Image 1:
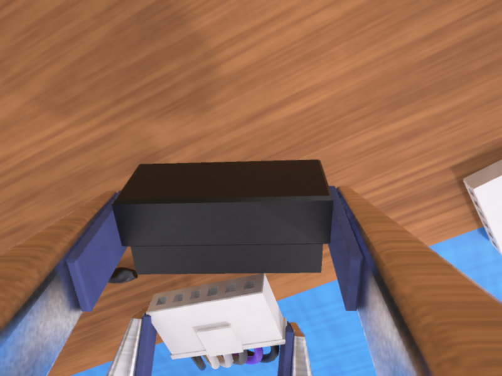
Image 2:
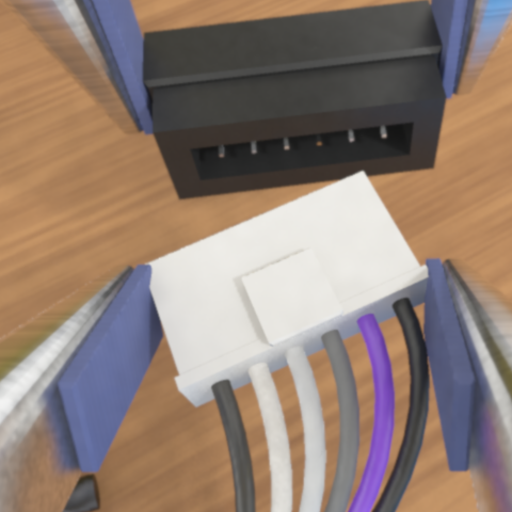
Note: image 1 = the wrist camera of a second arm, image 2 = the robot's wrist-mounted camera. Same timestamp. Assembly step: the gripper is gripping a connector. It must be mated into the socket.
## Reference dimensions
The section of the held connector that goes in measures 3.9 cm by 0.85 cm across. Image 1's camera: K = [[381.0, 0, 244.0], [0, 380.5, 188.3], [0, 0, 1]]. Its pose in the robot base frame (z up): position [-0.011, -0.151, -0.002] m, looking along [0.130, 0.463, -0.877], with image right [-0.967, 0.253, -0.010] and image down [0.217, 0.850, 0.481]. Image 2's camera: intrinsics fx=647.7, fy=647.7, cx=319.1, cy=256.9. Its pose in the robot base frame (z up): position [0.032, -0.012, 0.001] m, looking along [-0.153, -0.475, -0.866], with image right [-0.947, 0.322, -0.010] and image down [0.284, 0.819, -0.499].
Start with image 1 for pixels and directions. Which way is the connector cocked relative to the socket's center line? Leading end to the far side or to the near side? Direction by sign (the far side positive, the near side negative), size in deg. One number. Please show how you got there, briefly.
Leading end at (204, 292)
20 mm back along its center line: (226, 335)
If it were straight, that would be at (209, 337)
The difference has a component of 2.5 px to the near side
At about 2.4 px/mm, that's 2.5 / 2.4 = 1.0 mm
Its rear end leans asin(1.0 / 20) = 3° that way, so its leading end points to the far side
=> 3

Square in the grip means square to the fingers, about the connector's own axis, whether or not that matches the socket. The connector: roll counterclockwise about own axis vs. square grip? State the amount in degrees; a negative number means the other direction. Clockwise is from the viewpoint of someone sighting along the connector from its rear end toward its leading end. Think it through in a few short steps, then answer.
Across its leading end, its midline runs from (149, 302) to (263, 282)
Square in the fingers, that would run from (148, 305) to (263, 279)
So it's rolled about 3° counterclockwise
=> 3

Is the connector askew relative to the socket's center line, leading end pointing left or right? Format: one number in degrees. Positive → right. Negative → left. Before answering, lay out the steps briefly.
Leading end at (204, 292)
20 mm back along its center line: (226, 335)
If it were straight, that would be at (209, 337)
The difference has a component of 16.9 px right
At about 2.99 px/mm, that's 16.9 / 2.99 = 5.7 mm
Its rear end leans asin(5.7 / 20) = 17° that way, so its leading end points left
=> -17

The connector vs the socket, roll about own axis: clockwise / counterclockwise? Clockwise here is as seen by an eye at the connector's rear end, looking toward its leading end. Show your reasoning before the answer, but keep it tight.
Across its leading end, its midline runs from (149, 302) to (263, 282)
Matched to the socket, that would run from (148, 306) to (263, 278)
So it's rolled about 4° counterclockwise
=> counterclockwise
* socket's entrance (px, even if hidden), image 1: (230, 251)
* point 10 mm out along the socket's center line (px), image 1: (232, 277)
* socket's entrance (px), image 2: (304, 152)
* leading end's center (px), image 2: (259, 229)
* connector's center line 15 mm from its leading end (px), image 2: (293, 302)
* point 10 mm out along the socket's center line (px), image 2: (310, 196)
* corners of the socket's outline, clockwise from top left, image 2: (189, 148), (413, 121), (409, 154), (200, 180)
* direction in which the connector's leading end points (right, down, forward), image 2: [-0.40, -0.78, 0.48]
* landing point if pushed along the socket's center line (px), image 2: (253, 156)
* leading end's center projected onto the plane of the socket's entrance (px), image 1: (198, 252)
